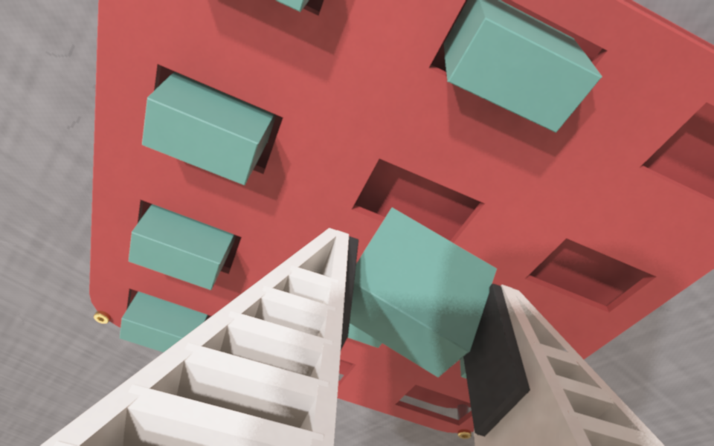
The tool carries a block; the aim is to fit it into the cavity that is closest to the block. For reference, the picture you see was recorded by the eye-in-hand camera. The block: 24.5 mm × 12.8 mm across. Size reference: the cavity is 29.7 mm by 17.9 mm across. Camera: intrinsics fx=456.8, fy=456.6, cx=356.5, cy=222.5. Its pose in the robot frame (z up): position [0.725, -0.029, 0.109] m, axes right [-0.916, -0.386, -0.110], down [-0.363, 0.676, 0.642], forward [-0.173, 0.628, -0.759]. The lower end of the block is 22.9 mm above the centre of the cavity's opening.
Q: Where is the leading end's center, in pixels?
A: (431, 254)
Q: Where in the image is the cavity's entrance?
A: (416, 206)
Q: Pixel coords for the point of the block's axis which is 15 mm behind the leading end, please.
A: (406, 305)
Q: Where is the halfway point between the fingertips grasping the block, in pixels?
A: (412, 285)
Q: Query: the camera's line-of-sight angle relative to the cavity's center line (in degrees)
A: 37.9
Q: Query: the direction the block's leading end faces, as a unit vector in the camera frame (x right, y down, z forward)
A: [0.43, -0.62, 0.66]
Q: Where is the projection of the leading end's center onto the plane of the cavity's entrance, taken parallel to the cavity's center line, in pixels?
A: (430, 191)
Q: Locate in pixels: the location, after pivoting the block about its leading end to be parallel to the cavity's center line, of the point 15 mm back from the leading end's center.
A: (432, 308)
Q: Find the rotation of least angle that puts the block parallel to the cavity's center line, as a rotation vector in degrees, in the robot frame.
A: [10, -16, 0]
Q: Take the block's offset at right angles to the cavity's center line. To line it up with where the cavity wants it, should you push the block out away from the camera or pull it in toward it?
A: Push out
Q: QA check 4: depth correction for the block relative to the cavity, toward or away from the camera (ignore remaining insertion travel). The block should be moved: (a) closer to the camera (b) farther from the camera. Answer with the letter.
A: b
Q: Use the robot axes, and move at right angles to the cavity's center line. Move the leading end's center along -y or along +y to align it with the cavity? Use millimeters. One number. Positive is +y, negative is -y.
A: 5.9
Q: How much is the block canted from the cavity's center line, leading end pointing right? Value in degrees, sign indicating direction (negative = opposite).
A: 19.1
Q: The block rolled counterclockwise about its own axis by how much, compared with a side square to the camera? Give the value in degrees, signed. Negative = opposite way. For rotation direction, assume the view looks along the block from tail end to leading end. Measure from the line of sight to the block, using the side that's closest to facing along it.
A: -7.2
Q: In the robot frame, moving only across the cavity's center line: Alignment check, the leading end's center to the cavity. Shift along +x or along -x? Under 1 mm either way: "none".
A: none
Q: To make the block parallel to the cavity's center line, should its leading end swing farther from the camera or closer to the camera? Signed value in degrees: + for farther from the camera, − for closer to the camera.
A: 0.8
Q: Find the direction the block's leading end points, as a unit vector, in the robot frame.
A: [-0.28, -0.17, -0.94]
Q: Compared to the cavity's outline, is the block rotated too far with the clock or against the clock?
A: against
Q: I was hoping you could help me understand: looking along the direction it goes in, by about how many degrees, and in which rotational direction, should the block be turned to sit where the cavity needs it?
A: 3.7° clockwise
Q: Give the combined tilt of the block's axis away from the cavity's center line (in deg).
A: 19.1
